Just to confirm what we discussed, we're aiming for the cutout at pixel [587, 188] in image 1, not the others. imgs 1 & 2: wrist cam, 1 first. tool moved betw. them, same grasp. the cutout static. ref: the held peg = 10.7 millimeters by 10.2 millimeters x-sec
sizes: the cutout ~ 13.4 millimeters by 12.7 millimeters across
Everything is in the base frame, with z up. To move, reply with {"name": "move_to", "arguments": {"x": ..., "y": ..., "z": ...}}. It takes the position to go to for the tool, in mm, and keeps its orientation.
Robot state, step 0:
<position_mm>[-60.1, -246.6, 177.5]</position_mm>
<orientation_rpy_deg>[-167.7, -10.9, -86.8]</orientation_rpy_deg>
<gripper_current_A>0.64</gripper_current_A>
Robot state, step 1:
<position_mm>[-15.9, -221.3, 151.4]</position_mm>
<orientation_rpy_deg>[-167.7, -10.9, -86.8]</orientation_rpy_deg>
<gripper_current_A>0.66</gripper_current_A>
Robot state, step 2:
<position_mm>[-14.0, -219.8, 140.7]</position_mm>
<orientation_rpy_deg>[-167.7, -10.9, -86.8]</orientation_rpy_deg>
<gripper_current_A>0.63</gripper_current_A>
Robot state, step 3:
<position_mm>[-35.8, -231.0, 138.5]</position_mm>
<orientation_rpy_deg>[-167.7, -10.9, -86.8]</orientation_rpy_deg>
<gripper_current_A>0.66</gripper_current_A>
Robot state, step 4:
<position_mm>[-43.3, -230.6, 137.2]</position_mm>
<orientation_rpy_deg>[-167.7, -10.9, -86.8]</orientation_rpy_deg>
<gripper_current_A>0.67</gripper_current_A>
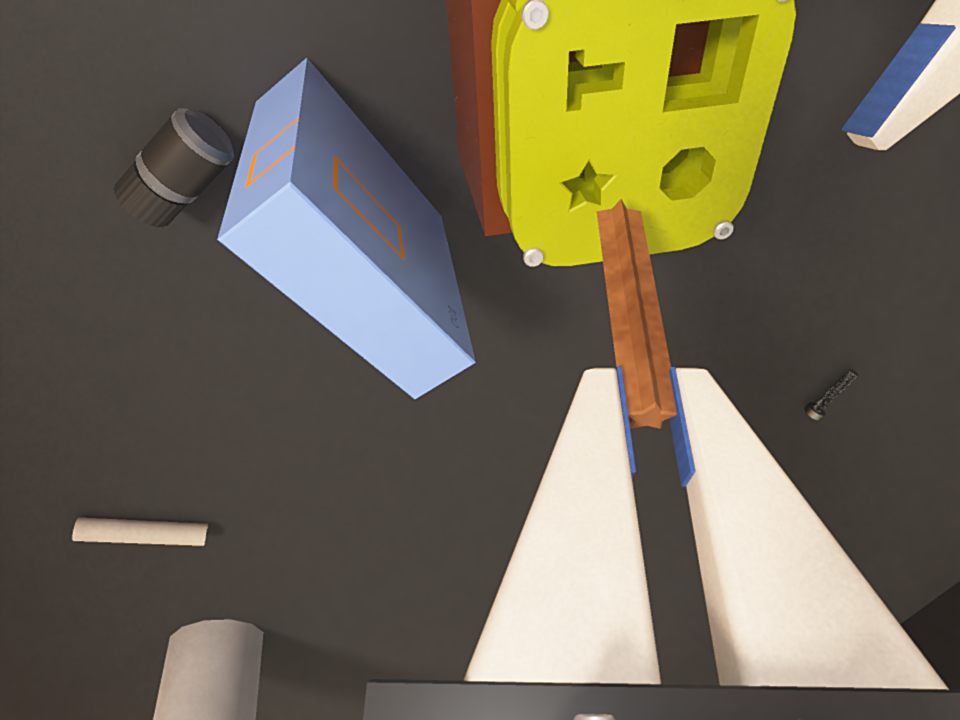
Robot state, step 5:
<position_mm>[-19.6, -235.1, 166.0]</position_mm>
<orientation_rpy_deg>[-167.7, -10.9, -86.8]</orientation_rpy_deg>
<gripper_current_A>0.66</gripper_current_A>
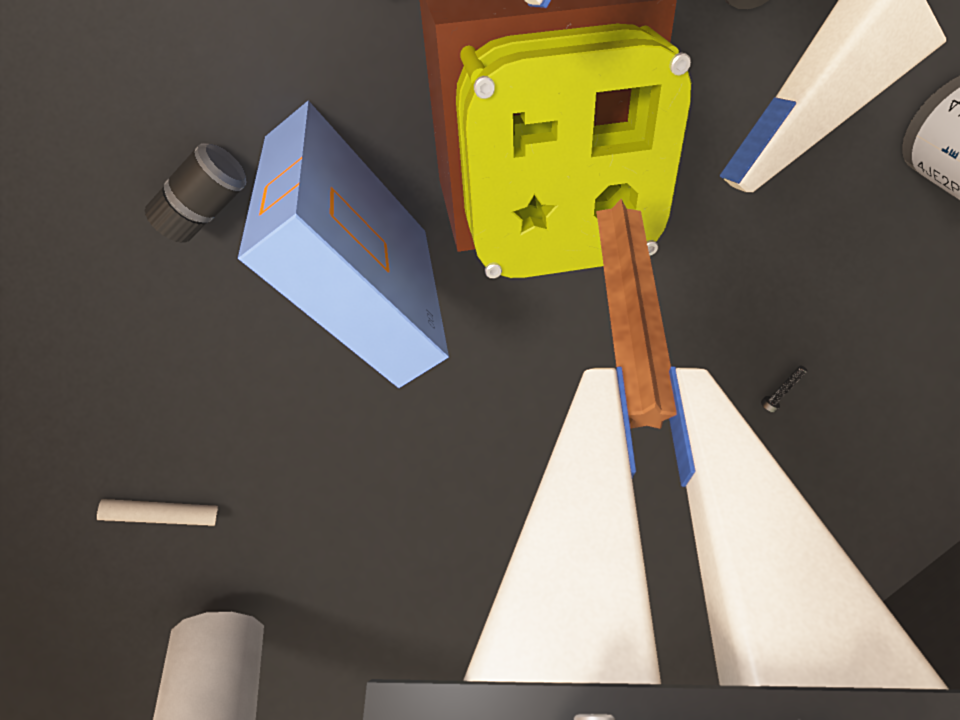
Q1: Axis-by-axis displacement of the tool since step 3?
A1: [16.2, -4.1, 27.5]
